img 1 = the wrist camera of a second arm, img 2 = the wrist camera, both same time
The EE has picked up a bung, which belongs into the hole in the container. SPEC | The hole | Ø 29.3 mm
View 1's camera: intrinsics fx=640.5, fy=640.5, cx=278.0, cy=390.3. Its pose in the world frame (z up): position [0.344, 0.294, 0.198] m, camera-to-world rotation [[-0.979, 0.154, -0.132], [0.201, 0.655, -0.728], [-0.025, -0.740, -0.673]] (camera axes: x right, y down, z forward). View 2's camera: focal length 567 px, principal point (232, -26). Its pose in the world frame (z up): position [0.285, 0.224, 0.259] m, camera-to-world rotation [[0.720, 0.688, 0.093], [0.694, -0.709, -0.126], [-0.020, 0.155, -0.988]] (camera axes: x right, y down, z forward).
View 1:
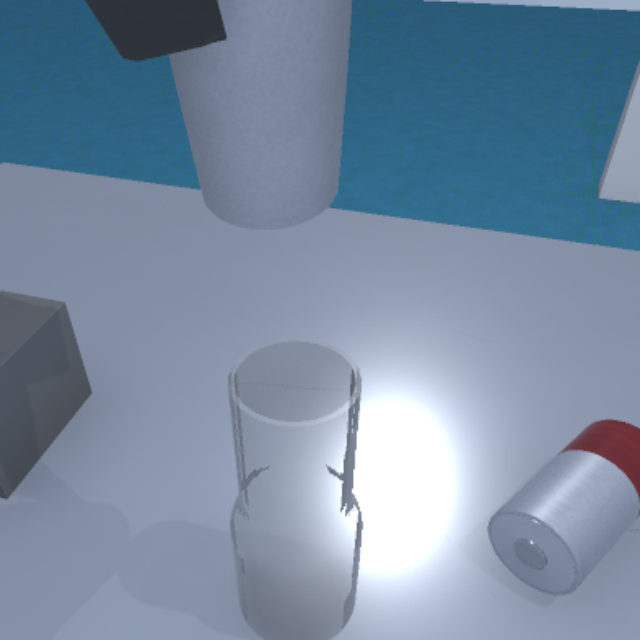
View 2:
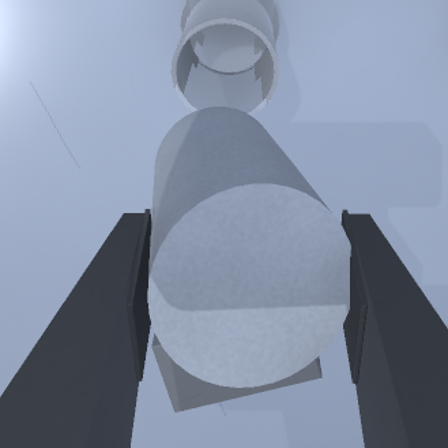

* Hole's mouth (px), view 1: (294, 378)
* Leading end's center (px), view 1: (270, 185)
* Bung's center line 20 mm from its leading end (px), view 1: (261, 85)
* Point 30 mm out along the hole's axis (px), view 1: (293, 270)
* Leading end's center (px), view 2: (216, 166)
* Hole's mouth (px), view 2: (225, 71)
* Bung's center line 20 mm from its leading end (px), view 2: (230, 211)
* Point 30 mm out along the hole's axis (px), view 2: (220, 111)
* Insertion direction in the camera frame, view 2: [0.02, -0.16, 0.99]
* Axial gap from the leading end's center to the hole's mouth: 47.3 mm
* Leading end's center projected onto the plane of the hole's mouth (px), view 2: (223, 89)
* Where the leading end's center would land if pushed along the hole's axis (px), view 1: (276, 370)

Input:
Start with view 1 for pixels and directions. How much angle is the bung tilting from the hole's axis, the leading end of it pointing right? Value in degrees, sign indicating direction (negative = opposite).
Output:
2

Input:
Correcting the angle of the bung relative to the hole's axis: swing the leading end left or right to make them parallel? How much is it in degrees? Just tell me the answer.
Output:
Left, 2°

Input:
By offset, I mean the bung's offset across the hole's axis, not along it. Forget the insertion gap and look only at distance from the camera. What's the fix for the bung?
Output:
Move it toward the camera.

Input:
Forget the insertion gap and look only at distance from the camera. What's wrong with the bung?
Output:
Too far from the camera.

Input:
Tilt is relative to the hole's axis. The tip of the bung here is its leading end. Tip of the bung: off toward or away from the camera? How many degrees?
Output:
Away, 11°

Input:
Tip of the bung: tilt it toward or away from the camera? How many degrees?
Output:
Toward, 11°
